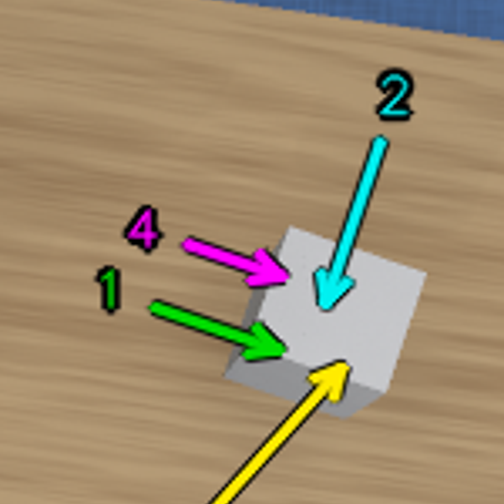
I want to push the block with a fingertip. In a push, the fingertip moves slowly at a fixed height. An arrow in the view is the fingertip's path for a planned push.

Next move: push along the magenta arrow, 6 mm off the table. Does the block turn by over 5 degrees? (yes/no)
yes

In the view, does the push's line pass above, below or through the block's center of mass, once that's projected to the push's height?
Above it

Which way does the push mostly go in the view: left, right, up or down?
right

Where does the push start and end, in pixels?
From [188, 244] to [281, 276]
